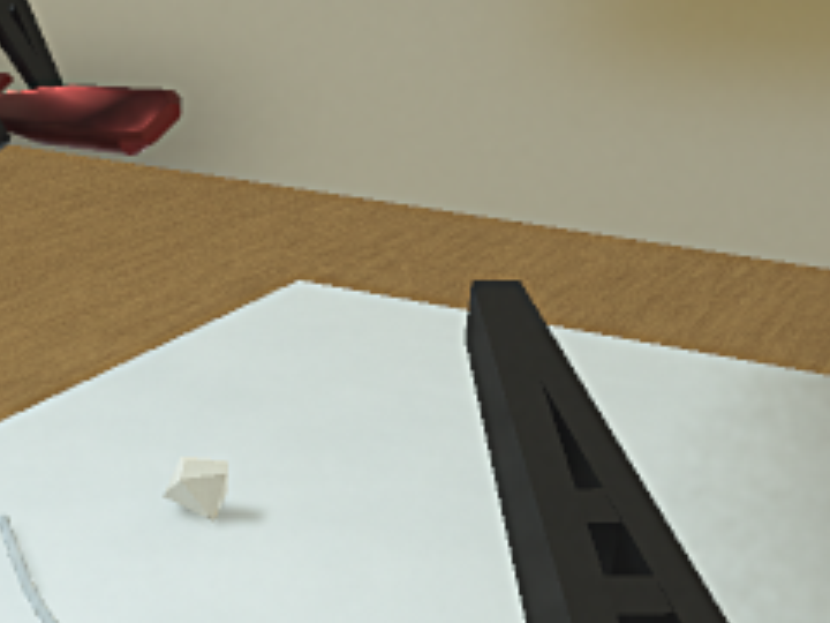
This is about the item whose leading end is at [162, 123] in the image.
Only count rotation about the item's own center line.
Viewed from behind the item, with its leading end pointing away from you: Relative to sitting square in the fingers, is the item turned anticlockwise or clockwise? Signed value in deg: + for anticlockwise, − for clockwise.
-12

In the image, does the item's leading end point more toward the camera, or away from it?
Toward
